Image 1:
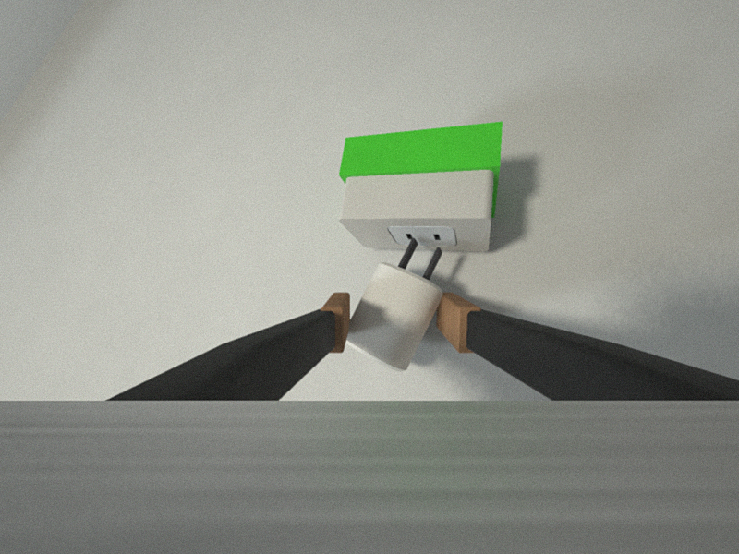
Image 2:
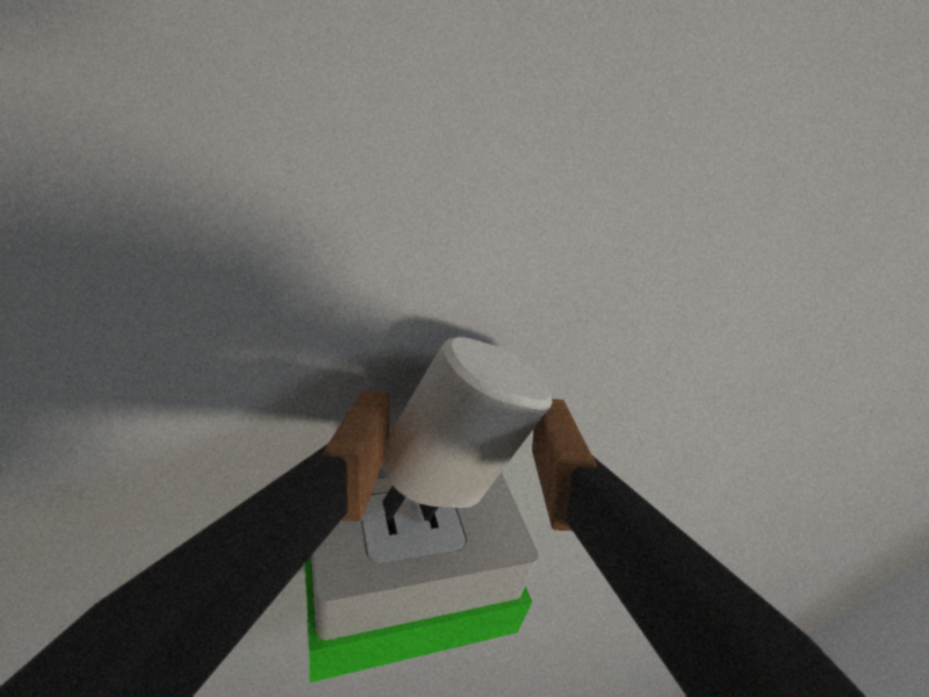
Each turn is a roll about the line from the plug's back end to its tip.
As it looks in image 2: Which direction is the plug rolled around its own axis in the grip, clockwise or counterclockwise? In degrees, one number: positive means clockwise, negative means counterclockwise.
-24
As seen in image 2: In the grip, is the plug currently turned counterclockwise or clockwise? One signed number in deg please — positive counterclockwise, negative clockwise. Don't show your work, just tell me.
24
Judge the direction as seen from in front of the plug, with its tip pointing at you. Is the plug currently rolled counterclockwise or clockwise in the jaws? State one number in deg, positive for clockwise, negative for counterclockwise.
24
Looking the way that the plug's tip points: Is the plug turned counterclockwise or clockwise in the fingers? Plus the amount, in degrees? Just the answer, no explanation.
Counterclockwise, 24 degrees
